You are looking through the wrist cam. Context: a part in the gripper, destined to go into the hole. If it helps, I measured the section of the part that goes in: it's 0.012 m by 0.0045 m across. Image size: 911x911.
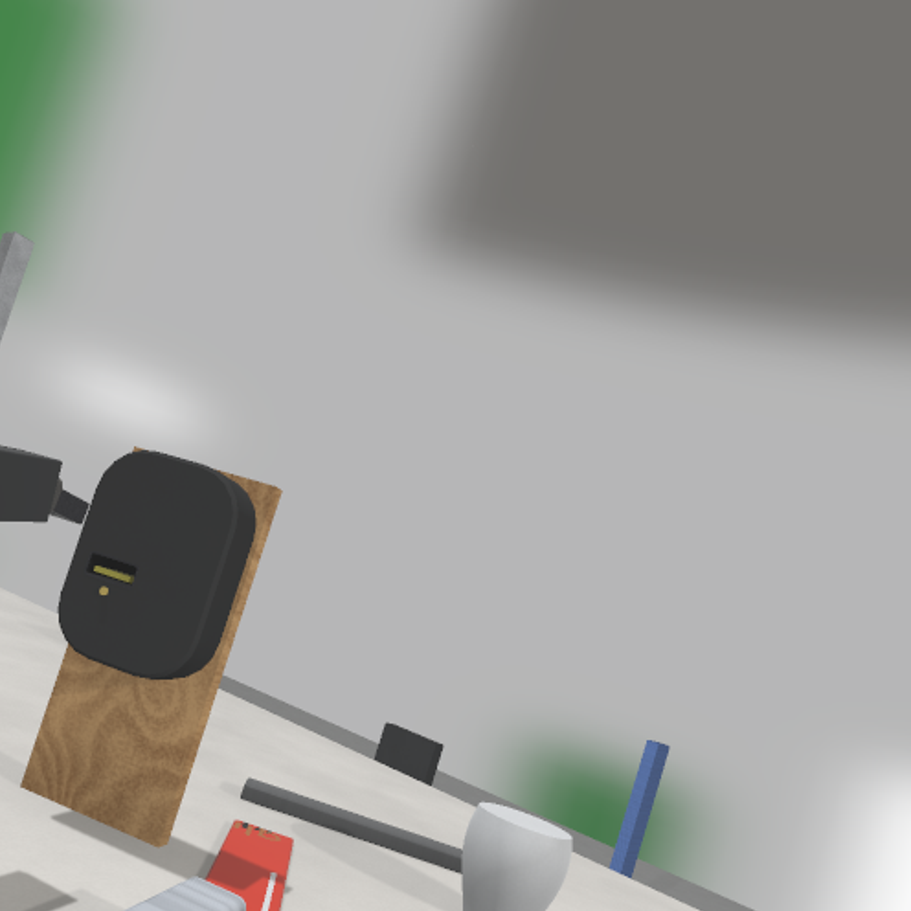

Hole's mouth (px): x=111, y=569
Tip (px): x=62, y=507
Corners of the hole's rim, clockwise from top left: x=92, y=552, x=137, y=567, x=130, y=587, x=85, y=572
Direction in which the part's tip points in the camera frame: [0.32, 0.25, 0.91]
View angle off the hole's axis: 29°
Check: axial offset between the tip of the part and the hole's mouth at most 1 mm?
No
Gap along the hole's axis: 31.8 mm
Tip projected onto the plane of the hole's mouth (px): x=136, y=533
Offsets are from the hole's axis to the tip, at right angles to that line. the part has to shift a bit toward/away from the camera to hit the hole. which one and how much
away, 3.2 mm
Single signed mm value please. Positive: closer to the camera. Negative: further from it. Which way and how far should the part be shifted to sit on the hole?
-3.2
